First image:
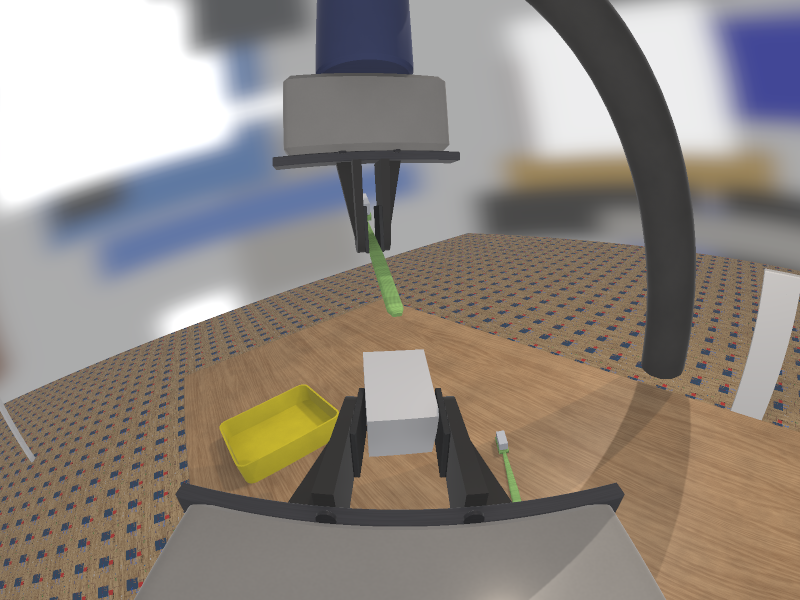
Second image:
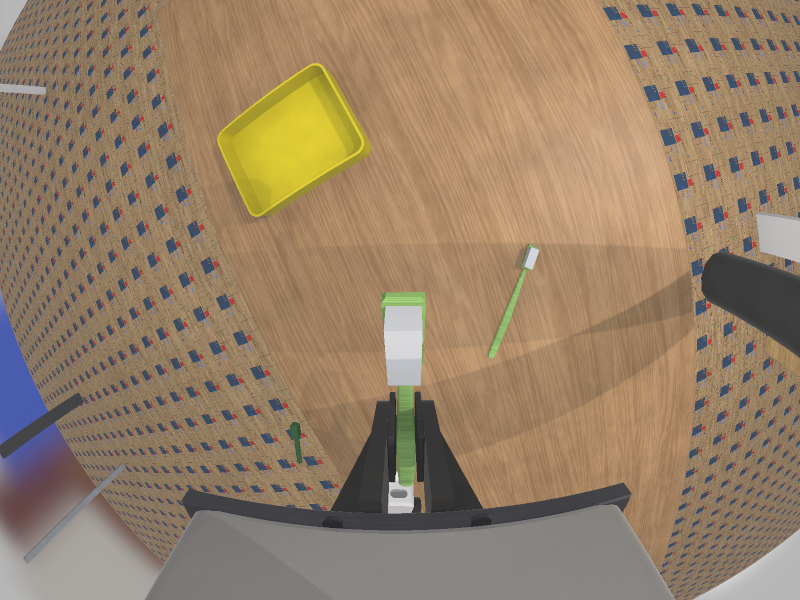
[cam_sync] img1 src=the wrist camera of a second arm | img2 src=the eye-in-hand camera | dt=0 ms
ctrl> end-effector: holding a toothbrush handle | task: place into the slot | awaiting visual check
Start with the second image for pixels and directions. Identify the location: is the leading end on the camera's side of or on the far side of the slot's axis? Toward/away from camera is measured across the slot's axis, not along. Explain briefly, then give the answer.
The second image: leading end at (406, 484), slot at (398, 493)
The first image: leading end at (397, 314), slot at (399, 361)
Let g be the gap along the axis, d the offset away from the second image's camera, and s the offset to the right in the second image
s ≈ 2.9 mm
In the second image it looks 6.1 mm out along the axis: 0.4 g + 0.92 d - 0.01 s = 6.1
In the first image it looks 22.1 mm out along the axis: 0.72 g - 0.7 d + 0.06 s = 22.1
Solving: g = 26.0 mm, d = -4.6 mm
So: Camera's side
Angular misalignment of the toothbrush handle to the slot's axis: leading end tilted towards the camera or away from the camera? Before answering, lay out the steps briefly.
If it were straight, the toothbrush handle would be seen about 25° from end-on
It's seen about 20° from end-on
Its tail end leans 25 - 20 = 5° towards the camera, so its leading end points away from the camera
So: Away
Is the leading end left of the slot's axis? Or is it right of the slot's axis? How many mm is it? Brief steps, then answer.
Leading end at (406, 484), slot at (398, 493)
Gap along the axis ≈ 26.1 mm
Pushed straight in, it lands at (401, 501)
Its miss has a component of 4.6 px right
Scale that way ≈ 1.62 px/mm
Offset = 4.6 / 1.62 = 2.8 mm
So: 2.8 mm right
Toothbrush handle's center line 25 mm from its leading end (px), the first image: (386, 284)
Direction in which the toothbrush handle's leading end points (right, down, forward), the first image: [0.23, 0.62, -0.75]
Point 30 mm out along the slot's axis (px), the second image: (404, 473)
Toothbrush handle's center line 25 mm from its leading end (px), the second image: (406, 467)
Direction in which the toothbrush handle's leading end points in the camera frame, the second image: [0.02, 0.78, 0.63]
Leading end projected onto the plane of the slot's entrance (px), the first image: (404, 352)
